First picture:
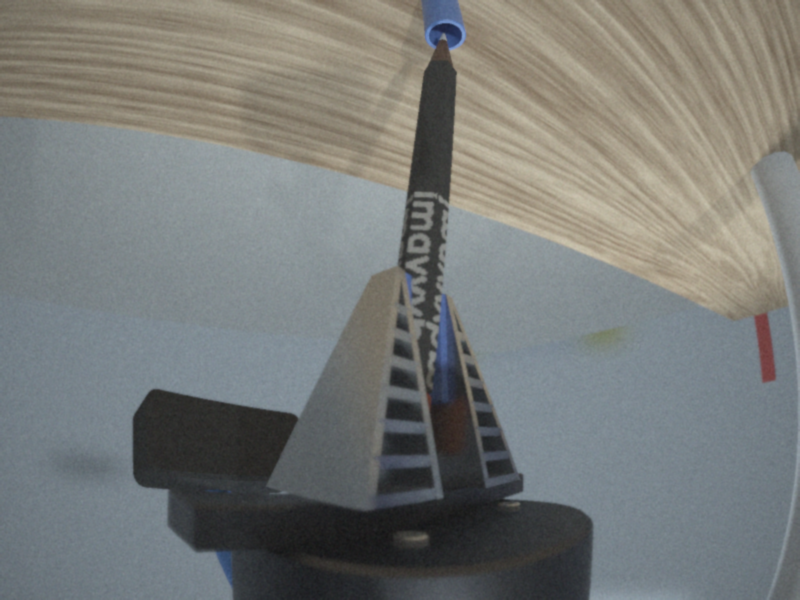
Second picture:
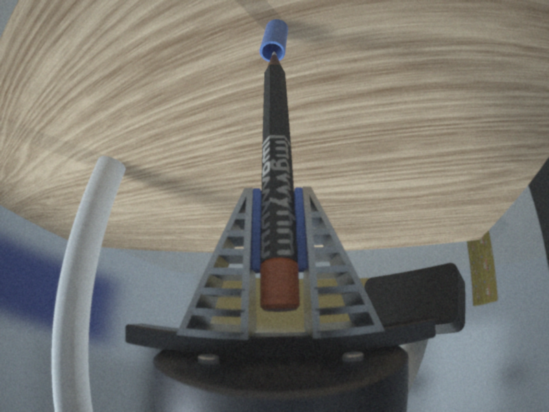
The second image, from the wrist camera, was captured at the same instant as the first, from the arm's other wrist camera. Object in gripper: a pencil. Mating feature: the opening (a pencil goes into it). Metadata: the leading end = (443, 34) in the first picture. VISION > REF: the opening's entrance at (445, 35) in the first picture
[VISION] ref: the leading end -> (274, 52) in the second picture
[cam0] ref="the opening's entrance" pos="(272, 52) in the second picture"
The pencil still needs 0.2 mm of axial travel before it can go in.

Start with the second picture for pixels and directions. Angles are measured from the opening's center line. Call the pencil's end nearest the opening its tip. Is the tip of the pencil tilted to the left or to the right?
The tip is tilted to the left.
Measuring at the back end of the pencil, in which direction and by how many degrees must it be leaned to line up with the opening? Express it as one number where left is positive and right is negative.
+5°
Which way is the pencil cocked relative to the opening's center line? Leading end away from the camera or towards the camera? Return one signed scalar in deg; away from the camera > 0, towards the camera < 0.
6
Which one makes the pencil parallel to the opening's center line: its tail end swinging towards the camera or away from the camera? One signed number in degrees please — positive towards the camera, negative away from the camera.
-6
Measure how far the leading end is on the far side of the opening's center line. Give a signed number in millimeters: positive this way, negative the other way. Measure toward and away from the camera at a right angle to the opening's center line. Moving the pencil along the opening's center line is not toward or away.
-0.3
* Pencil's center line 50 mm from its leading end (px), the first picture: (435, 125)
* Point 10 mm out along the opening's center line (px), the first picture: (447, 51)
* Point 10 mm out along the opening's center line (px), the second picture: (270, 60)
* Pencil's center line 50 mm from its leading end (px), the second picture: (275, 101)
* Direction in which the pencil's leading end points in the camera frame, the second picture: [-0.01, -0.86, 0.51]
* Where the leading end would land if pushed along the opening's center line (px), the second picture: (274, 52)
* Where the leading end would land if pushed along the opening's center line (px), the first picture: (443, 34)
